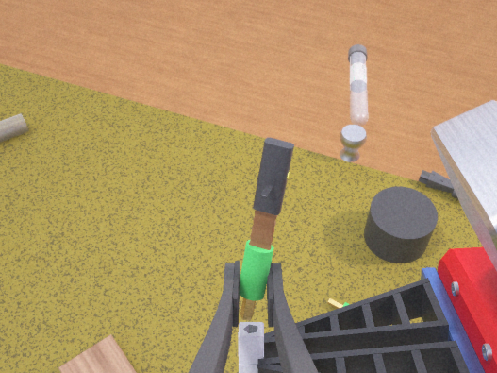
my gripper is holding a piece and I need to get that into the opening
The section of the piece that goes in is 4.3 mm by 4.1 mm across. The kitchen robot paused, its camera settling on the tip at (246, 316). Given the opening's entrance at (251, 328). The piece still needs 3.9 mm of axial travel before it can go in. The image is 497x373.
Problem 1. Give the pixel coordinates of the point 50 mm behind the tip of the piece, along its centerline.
(271, 187)

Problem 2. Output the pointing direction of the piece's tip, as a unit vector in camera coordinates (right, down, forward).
[-0.15, 0.86, 0.49]

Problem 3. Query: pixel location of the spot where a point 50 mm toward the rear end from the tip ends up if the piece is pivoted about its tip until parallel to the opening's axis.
(245, 177)

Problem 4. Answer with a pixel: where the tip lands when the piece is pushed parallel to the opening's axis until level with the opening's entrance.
(246, 326)

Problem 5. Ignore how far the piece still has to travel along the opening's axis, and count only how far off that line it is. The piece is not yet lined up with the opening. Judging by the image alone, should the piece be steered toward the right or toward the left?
Toward the right

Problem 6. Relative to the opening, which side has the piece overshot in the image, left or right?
Left

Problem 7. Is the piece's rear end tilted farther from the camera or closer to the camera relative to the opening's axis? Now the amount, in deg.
Closer, 6.2°

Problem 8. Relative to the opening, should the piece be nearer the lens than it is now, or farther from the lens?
Nearer

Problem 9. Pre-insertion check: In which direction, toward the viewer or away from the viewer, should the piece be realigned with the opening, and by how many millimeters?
Toward the viewer, 1.3 mm

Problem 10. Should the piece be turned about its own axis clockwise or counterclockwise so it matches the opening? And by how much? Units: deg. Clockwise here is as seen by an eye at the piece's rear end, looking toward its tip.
Can't tell exactly from this view: somewhere between 9.0° clockwise and 20.0° counterclockwise. A closer look or another angle would help.
